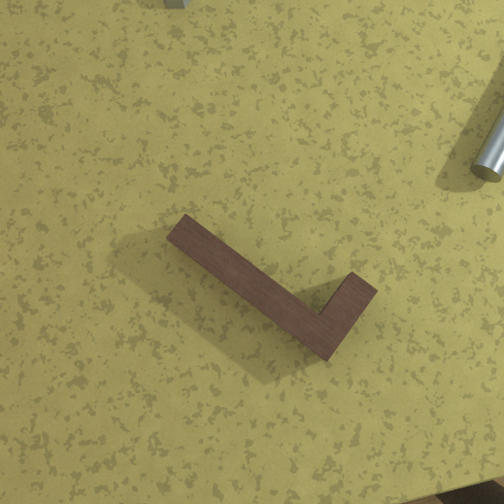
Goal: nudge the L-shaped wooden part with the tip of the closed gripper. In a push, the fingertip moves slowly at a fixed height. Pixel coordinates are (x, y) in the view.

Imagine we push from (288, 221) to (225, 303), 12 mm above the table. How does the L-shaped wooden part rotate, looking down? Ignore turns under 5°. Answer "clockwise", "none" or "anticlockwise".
anticlockwise

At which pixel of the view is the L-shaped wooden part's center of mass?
(274, 290)

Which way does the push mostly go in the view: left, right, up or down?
down
